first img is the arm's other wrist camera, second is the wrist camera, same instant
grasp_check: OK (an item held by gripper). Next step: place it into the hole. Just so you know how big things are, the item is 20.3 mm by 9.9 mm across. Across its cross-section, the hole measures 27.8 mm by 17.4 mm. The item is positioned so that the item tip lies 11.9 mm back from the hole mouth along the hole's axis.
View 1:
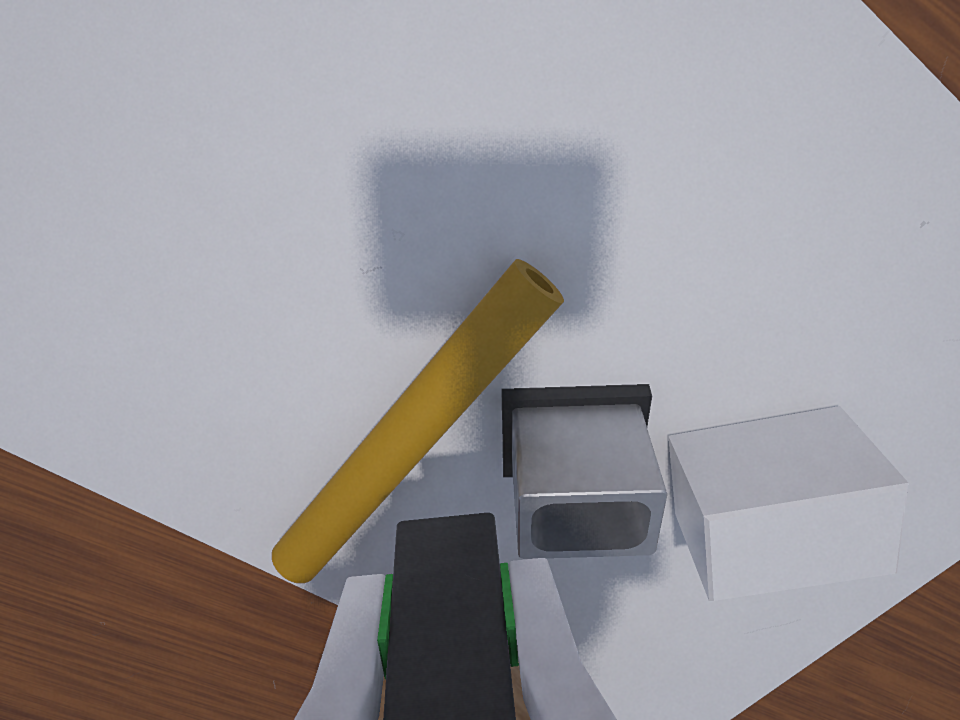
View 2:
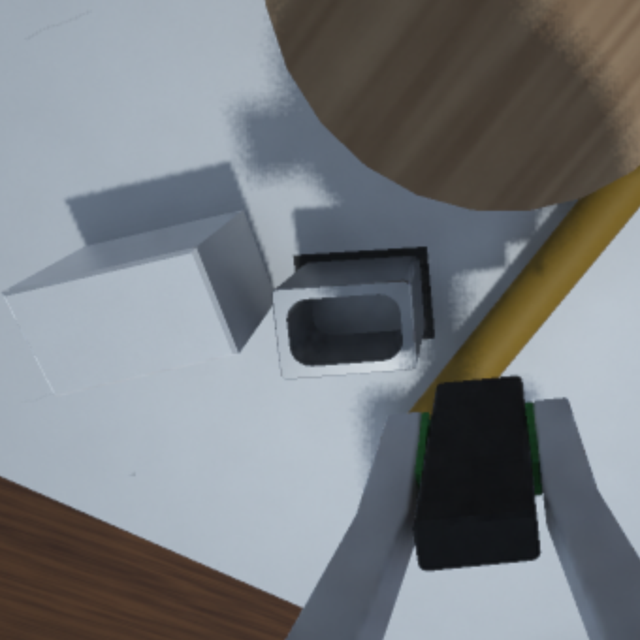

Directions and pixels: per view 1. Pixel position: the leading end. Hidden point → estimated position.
[447, 531]
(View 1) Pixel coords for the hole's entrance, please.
[590, 527]
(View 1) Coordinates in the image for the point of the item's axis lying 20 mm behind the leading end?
[449, 611]
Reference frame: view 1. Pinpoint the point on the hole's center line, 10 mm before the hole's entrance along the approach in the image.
[596, 562]
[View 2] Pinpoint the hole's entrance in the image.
[345, 330]
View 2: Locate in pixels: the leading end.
[480, 396]
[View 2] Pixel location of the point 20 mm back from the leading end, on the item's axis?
[479, 447]
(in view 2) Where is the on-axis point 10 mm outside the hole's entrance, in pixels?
[336, 344]
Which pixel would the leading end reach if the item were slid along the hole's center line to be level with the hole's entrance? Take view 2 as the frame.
[479, 376]
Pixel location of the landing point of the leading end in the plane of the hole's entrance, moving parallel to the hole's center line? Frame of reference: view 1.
[448, 488]
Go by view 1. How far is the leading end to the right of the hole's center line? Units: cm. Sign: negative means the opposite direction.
-3.2
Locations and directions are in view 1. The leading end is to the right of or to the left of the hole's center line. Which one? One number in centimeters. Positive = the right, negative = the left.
-3.2
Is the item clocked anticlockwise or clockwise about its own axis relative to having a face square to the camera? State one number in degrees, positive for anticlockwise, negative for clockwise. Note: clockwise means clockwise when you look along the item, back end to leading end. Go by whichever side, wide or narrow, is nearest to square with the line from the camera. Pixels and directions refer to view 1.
5.2
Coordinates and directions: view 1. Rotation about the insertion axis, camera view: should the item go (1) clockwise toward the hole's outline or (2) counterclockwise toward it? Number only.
1
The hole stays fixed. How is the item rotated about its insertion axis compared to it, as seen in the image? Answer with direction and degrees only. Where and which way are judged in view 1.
counterclockwise 2.6 degrees
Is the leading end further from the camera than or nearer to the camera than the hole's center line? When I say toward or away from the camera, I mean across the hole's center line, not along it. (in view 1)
nearer
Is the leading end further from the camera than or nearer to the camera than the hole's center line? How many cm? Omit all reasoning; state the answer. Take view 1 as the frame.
1.7 cm nearer
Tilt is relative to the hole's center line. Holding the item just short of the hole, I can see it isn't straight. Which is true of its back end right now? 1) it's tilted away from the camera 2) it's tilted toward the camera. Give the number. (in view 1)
2
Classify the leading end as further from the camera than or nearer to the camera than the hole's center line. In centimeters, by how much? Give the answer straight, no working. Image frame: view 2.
0.5 cm further
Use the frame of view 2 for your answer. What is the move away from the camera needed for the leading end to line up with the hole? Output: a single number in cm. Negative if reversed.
-0.5
